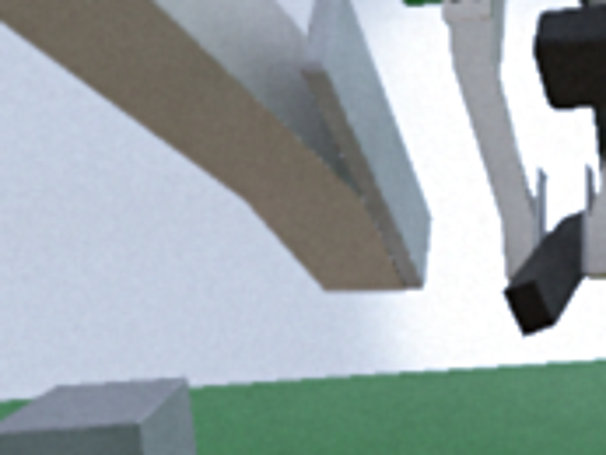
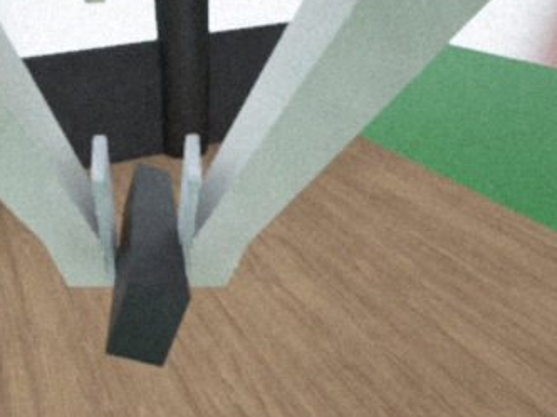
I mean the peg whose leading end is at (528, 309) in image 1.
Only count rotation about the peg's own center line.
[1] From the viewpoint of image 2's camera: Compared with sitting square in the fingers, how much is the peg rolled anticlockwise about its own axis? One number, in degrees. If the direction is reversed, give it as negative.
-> -17
